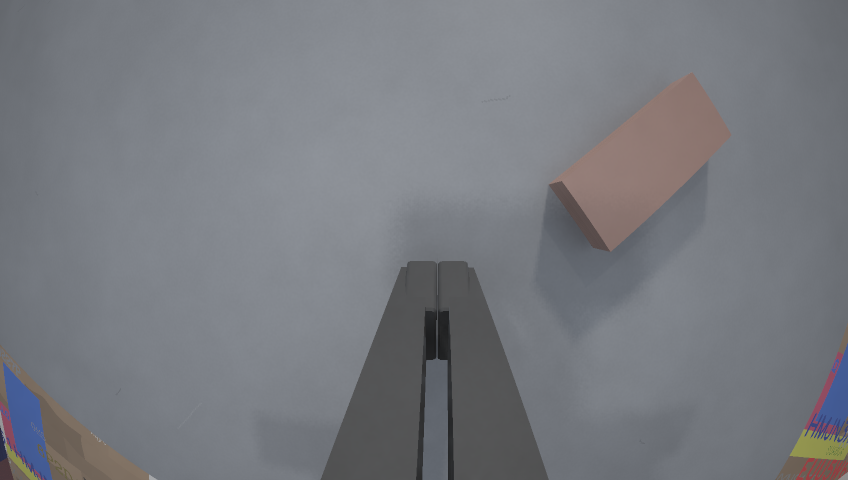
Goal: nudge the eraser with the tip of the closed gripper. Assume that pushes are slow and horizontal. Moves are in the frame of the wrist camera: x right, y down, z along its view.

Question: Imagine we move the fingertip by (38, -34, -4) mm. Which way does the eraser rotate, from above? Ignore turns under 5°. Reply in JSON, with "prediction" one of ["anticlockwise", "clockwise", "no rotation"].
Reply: {"prediction": "clockwise"}
